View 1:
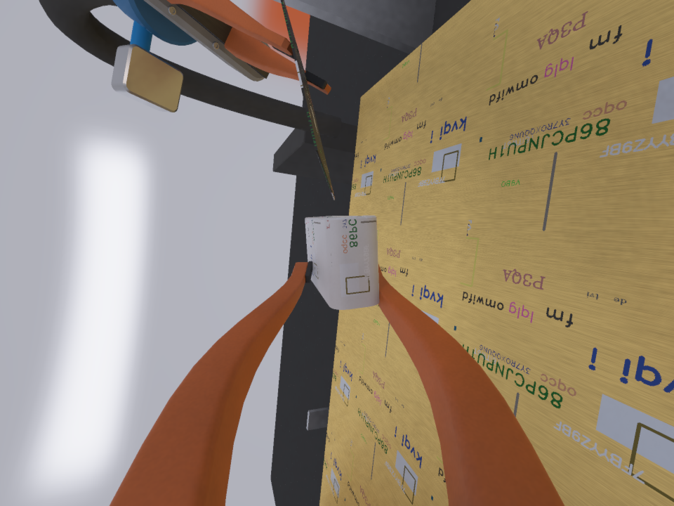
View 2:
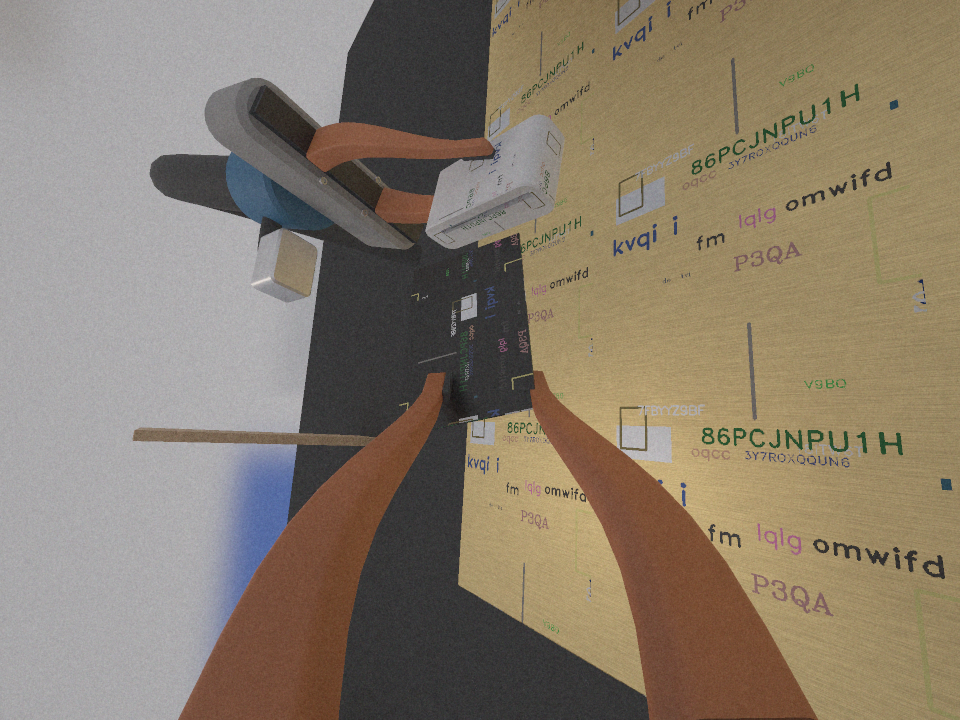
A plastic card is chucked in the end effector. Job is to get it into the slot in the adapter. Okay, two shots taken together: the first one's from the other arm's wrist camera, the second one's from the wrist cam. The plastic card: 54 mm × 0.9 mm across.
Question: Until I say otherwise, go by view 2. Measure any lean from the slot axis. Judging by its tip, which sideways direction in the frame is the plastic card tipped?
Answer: Left
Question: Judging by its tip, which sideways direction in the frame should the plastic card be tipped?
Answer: Right
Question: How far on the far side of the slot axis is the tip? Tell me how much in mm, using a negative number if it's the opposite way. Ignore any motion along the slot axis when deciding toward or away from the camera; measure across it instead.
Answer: 6.7
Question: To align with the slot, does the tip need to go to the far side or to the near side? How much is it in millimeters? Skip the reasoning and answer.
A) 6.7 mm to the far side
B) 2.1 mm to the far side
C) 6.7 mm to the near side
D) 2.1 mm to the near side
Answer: C
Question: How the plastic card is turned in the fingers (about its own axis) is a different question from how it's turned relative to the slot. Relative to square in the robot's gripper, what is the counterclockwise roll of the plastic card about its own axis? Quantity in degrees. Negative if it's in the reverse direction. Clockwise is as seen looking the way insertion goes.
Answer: 23
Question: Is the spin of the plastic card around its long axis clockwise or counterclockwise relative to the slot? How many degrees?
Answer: clockwise, 18 degrees
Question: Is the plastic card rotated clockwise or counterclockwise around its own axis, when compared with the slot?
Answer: clockwise
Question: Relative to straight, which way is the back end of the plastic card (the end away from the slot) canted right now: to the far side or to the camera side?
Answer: Camera side
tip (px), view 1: (327, 180)
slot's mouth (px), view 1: (324, 217)
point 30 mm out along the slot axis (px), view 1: (321, 155)
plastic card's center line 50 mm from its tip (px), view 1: (305, 89)
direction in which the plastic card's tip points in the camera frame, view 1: [0.22, 0.96, -0.18]
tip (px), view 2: (464, 253)
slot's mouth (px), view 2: (482, 215)
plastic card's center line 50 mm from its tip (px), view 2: (463, 339)
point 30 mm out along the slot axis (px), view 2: (469, 273)
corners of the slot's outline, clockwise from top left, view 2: (440, 231), (528, 192), (532, 196), (445, 234)
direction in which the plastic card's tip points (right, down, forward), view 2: [-0.01, -0.83, 0.55]
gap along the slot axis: 17.1 mm
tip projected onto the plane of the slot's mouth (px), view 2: (471, 221)
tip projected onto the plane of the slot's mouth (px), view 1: (329, 217)
